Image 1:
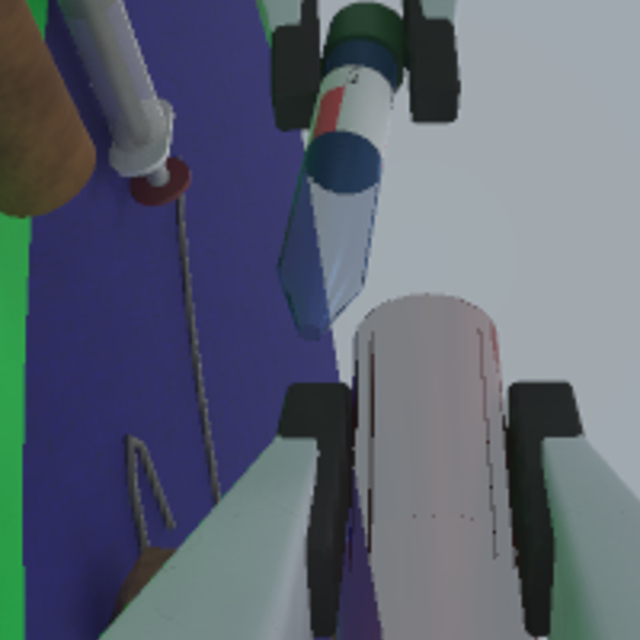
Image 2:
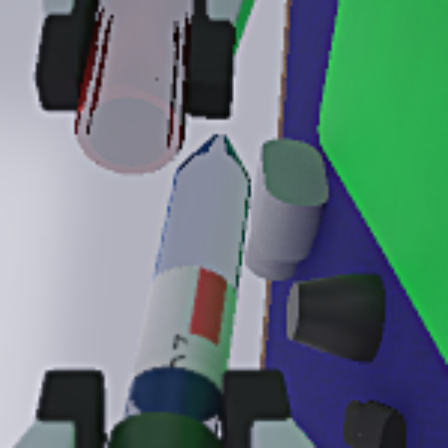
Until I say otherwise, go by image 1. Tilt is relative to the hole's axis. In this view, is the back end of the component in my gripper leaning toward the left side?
No

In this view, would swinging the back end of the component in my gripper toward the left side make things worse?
No

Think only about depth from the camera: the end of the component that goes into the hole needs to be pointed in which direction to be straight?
Away from the camera

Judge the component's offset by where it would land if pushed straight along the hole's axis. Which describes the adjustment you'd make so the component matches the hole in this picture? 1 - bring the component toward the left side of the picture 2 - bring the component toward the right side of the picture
2

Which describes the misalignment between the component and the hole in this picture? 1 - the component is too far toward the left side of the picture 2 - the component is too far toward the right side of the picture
1
